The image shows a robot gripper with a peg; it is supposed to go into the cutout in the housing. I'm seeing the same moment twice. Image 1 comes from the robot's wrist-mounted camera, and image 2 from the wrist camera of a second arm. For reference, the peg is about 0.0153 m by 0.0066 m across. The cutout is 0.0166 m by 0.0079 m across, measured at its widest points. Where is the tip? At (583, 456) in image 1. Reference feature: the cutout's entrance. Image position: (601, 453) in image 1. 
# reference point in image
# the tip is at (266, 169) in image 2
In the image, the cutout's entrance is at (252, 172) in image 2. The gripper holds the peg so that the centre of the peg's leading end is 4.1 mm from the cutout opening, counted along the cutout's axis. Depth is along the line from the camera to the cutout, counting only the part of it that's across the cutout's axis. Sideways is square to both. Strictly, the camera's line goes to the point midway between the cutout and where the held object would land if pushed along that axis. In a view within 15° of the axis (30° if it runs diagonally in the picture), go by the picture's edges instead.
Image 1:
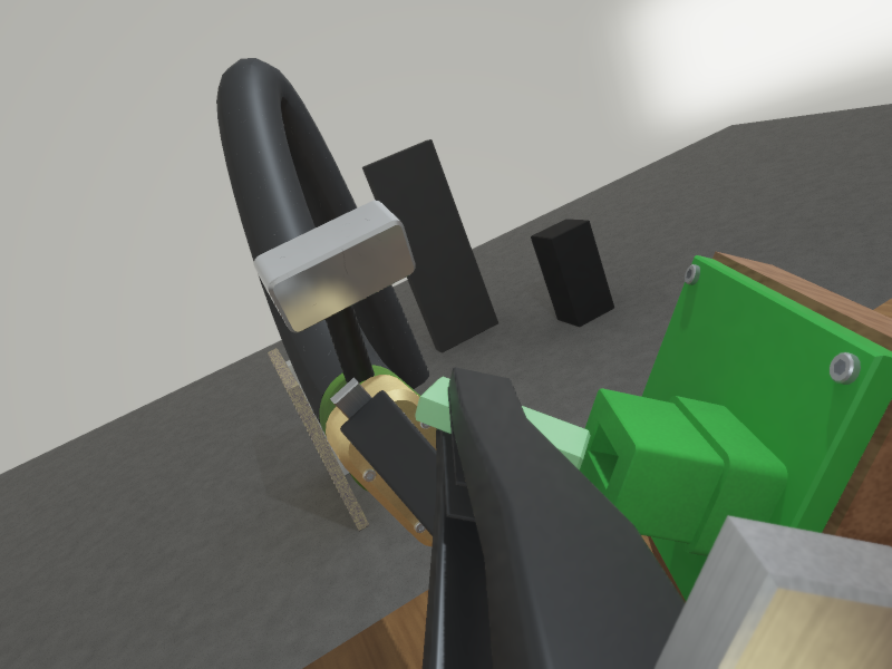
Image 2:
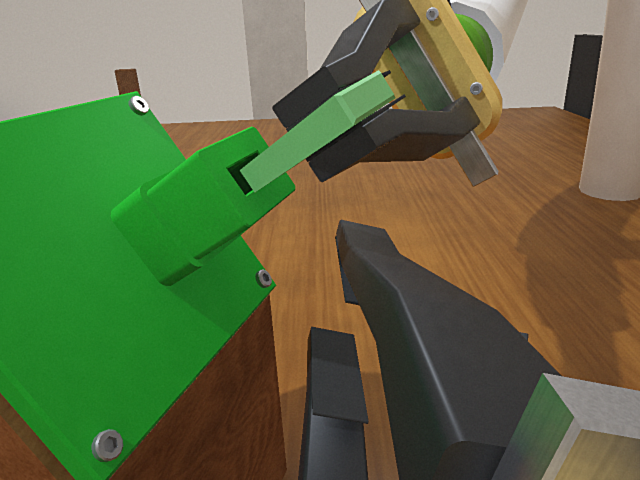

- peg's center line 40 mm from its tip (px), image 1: (432, 398)
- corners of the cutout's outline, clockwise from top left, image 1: (597, 422), (617, 457), (606, 486), (588, 449)
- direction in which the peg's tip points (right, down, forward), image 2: [-0.57, 0.25, 0.78]
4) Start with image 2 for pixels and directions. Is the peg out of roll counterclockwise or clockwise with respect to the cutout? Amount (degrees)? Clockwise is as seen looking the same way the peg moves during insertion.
clockwise, 1 degree
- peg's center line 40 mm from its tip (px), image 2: (364, 98)
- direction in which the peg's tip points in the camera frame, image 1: [0.92, 0.32, -0.24]
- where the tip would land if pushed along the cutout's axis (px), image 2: (255, 177)
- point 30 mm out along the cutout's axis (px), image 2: (339, 109)
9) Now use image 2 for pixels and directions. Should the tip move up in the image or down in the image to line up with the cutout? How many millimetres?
up, 1.6 mm
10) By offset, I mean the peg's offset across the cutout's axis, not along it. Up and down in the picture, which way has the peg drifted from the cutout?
Down
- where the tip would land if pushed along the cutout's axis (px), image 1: (599, 459)
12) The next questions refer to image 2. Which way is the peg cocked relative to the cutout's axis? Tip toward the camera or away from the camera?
away
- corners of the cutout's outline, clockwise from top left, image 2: (227, 168), (257, 151), (274, 175), (246, 194)
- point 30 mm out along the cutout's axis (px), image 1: (481, 429)
